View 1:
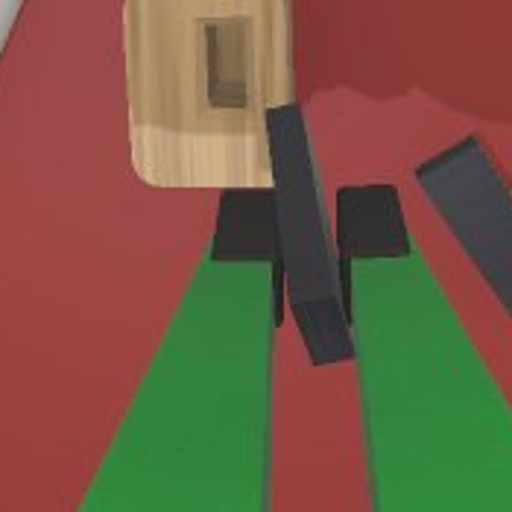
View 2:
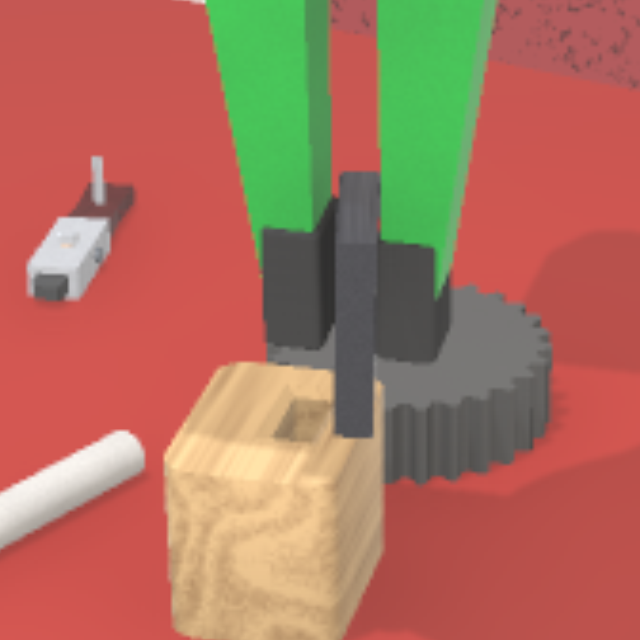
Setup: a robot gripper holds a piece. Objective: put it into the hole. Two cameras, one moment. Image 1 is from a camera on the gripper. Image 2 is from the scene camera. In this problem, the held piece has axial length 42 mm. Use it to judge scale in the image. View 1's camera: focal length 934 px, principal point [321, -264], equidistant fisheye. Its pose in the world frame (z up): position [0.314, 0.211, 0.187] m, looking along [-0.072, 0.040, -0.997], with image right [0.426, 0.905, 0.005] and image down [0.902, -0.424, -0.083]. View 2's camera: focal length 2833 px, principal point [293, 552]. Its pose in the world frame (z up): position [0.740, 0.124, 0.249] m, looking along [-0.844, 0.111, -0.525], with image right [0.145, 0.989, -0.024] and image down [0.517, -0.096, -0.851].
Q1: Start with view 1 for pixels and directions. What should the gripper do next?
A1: Swing the piece's rear end 10 degrees left and 17 degrees toward the camera, pivoting on its tip. Turn it 12 degrees clockwise, as seen from its rear end. Move the piece 13.3 mm left and 7.1 mm toward the camera. Then push it straight in.
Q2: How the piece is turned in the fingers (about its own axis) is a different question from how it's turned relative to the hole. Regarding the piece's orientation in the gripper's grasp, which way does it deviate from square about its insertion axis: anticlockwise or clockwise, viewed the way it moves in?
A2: Anticlockwise
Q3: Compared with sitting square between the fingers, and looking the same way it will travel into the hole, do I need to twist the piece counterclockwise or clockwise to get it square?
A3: clockwise
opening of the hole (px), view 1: [225, 69]
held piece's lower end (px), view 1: [292, 138]
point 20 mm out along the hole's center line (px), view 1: [212, 103]
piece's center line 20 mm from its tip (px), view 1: [305, 220]
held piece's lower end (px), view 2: [355, 402]
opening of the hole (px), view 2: [301, 412]
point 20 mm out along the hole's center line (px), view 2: [298, 300]
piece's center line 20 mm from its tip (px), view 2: [356, 313]
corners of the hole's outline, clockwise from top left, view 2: [294, 388], [334, 392], [309, 437], [268, 433]
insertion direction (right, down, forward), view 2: [0.02, 0.85, 0.53]
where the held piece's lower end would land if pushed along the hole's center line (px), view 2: [355, 450]
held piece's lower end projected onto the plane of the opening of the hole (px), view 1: [293, 122]
